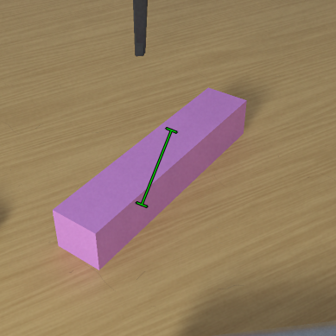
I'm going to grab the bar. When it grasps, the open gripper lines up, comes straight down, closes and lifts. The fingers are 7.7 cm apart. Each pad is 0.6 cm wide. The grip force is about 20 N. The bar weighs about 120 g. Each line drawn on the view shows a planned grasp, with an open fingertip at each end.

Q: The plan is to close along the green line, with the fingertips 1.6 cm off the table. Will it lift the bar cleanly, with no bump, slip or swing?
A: No
